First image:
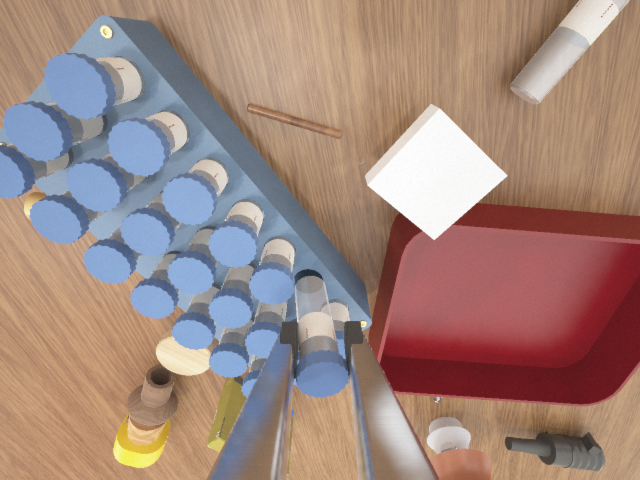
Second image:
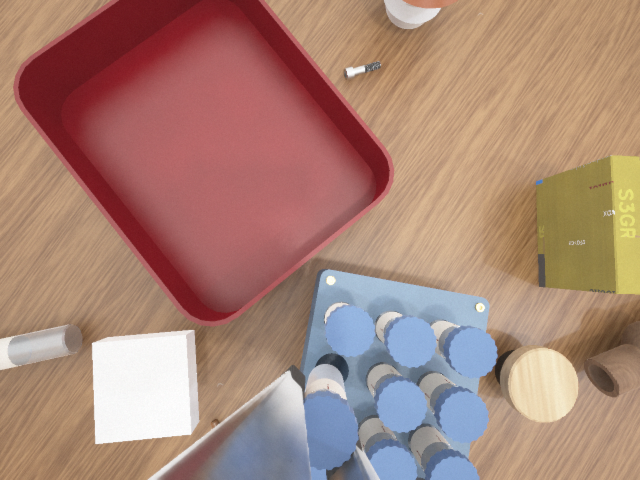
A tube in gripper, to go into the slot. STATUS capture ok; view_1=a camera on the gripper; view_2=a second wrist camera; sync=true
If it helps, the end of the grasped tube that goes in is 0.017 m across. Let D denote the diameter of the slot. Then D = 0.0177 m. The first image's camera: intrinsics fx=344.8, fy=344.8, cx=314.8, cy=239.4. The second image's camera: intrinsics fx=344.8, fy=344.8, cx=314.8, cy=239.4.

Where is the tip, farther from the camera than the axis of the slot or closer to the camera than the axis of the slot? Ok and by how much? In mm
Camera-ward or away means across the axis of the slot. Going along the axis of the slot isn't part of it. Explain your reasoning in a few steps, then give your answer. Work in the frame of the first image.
The first image: tip at (310, 287), slot at (308, 281)
The second image: tip at (325, 382), slot at (331, 370)
Let g be the gap along the axis, d the offset away from the first image's camera, and s the offset to the right in the first image
s ≈ 1.1 mm
In the first image it looks 3.2 mm out along the axis: 0.59 g + 0.8 d = 3.2
In the second image it looks -4.4 mm across the axis (right is positive): 0.92 d - 0.39 s = -4.4
Solving: g = 11.3 mm, d = -4.3 mm
So: 4.3 mm closer

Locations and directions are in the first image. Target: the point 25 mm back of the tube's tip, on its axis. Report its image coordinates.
(314, 318)

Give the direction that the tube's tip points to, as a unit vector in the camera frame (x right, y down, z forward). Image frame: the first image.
[-0.10, -0.49, 0.87]

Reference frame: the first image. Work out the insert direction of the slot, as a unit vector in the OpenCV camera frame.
[0.02, -0.49, 0.87]

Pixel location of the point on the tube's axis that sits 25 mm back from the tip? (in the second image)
(325, 397)

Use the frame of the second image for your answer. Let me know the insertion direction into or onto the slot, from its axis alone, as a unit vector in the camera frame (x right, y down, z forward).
[-0.05, 0.07, 1.00]

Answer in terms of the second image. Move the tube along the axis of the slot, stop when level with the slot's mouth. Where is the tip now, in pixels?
(323, 374)

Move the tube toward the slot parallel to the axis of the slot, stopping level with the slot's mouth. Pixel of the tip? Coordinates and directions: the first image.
(310, 275)

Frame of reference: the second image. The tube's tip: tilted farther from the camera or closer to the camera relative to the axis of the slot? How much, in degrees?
6° farther

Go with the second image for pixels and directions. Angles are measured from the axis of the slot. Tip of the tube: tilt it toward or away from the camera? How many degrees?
Toward, 6°
